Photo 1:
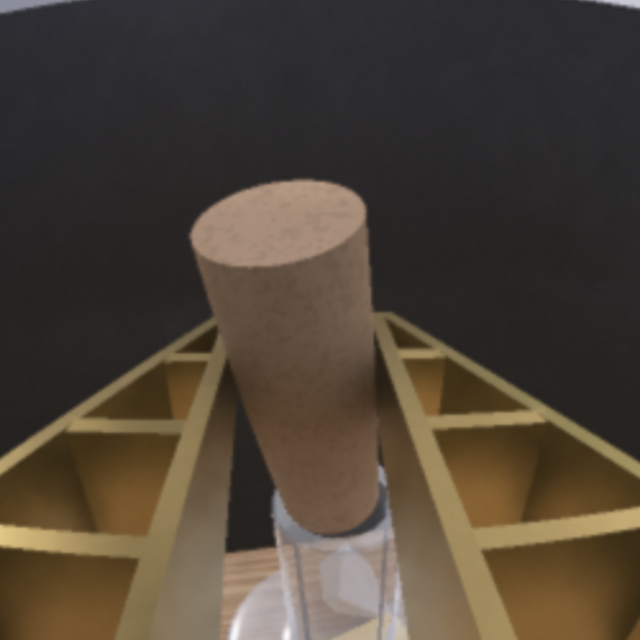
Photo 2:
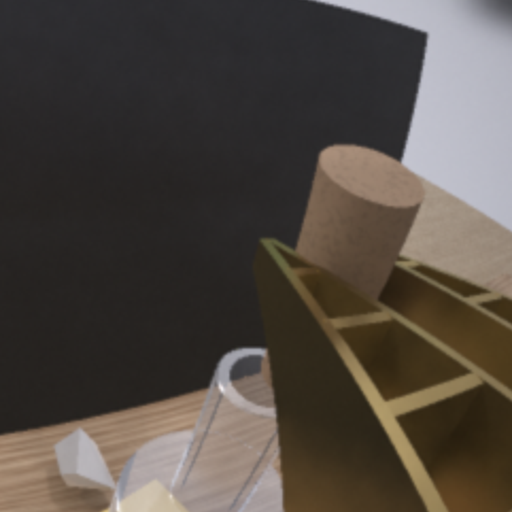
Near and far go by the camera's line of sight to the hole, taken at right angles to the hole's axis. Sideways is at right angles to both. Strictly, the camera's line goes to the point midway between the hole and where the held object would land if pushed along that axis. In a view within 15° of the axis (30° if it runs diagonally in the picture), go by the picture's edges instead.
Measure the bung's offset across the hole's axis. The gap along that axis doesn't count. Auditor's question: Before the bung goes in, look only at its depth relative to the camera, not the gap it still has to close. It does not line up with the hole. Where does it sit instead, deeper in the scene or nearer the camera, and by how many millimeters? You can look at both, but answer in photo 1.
Nearer the camera, 8 mm
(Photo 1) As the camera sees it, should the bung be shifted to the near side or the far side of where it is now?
the far side
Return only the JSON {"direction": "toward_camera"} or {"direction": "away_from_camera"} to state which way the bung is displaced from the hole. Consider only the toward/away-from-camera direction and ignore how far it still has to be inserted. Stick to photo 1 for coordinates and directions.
{"direction": "toward_camera"}
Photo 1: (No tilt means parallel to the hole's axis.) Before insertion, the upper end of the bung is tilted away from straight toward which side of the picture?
Left
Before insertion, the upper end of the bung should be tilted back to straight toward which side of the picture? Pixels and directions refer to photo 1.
Right
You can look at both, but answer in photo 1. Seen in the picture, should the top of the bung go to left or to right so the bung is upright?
right
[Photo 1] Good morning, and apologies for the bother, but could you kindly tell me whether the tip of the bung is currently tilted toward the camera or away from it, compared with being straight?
Away
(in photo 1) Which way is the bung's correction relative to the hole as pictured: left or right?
Right
